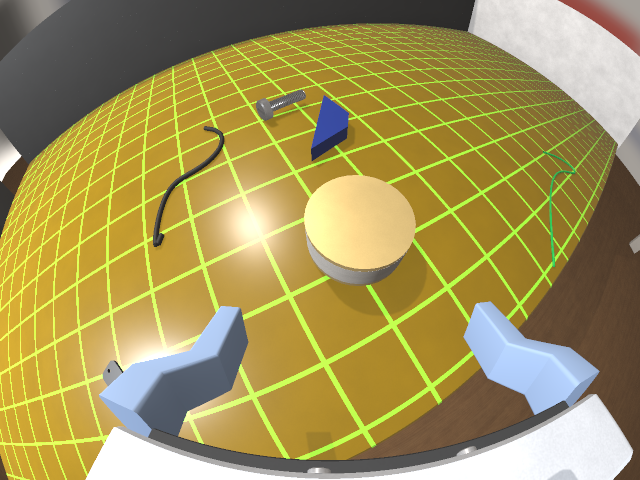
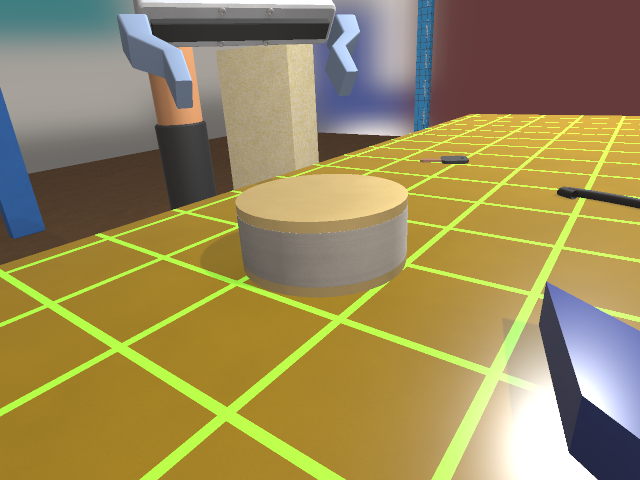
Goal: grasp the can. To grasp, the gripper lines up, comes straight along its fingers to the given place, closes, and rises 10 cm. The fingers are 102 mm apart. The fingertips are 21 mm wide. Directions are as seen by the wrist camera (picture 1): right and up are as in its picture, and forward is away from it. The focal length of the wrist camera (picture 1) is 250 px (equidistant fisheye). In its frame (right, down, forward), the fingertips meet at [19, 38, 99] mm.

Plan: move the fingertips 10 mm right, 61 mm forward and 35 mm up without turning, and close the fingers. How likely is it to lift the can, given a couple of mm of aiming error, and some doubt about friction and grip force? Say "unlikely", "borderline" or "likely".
unlikely
